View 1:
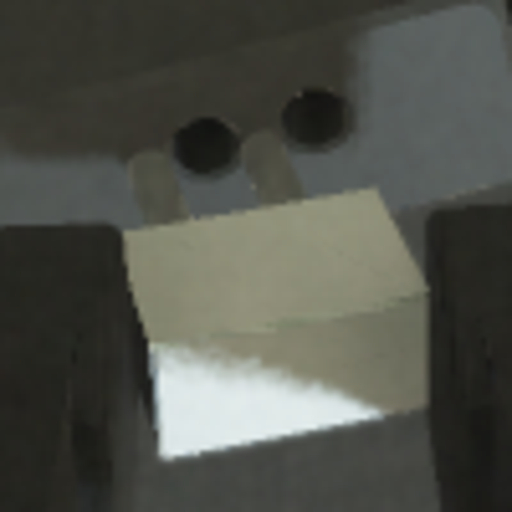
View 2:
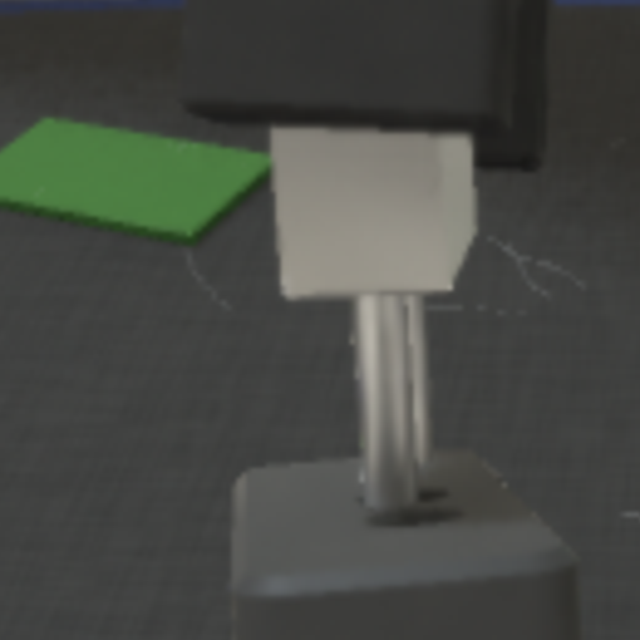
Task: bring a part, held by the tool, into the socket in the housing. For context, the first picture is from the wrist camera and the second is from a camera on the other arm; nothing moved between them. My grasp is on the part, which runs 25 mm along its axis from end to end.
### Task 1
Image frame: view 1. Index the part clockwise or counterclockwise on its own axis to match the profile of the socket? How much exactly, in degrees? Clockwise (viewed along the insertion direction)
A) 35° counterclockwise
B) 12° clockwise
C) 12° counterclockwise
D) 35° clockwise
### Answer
C
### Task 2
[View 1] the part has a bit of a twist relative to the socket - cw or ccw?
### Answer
cw
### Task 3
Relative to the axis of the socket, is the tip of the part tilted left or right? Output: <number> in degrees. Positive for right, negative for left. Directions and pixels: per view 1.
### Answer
-9
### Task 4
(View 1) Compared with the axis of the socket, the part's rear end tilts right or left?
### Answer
Right
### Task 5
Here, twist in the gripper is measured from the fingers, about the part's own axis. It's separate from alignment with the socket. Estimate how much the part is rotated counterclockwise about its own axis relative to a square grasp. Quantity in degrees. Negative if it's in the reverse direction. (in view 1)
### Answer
0
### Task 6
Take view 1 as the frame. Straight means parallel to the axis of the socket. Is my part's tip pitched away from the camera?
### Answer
Yes.
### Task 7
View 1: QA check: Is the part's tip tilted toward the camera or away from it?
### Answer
The tip is tilted 2° away from the camera.
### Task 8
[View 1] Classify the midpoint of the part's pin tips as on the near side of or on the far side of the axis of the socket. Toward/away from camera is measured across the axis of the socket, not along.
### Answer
Far side
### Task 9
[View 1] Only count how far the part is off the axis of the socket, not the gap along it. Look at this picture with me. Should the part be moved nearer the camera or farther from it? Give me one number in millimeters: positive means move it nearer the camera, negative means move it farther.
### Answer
+0.7 mm
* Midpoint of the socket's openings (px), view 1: (260, 135)
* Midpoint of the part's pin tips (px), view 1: (205, 159)
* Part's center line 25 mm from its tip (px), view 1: (295, 379)
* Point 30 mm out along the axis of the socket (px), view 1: (300, 428)
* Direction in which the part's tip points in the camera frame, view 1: [-0.22, -0.39, 0.89]
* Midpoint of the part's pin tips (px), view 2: (400, 479)
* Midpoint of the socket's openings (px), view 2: (408, 506)
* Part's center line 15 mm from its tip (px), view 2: (383, 229)
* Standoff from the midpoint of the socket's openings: 1.1 mm
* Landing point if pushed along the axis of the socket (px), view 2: (401, 496)
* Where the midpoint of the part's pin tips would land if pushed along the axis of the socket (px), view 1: (204, 150)
